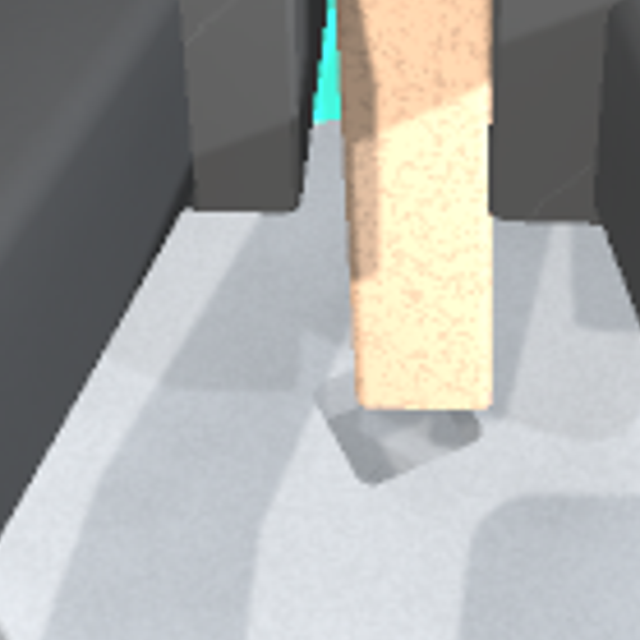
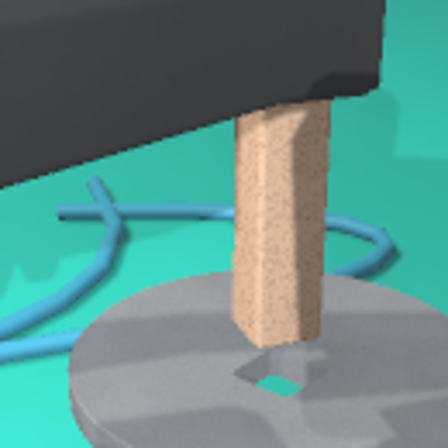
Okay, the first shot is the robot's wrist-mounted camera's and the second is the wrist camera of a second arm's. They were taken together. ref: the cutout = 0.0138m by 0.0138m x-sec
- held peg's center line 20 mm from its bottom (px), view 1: (422, 212)
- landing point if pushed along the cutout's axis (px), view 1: (426, 434)
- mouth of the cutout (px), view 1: (396, 412)

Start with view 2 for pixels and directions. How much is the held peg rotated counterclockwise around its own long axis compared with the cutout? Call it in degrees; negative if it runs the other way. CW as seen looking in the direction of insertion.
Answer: -29

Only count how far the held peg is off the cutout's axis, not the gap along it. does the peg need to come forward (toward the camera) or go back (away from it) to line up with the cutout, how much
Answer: back, 3.9 mm
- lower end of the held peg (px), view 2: (276, 329)
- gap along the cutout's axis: 11.4 mm
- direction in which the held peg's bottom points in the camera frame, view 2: [-0.02, 0.85, 0.53]
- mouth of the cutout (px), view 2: (279, 372)
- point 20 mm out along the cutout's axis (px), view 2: (284, 278)
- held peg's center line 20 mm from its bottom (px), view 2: (278, 229)
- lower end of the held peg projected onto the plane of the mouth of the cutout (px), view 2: (273, 382)
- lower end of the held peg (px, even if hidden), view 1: (426, 358)
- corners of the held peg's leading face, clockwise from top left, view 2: (234, 320), (292, 310), (318, 338), (258, 349)
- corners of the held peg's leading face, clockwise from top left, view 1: (370, 309), (487, 311), (484, 409), (361, 406)

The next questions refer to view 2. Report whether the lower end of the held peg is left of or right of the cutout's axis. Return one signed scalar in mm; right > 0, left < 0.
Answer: -1.1

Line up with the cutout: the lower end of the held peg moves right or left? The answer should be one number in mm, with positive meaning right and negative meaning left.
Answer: +1.1
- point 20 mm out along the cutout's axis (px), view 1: (394, 274)

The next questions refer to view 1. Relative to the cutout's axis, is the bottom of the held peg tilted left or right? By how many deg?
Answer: 1 deg right

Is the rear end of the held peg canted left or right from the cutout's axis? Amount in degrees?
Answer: 1 deg left
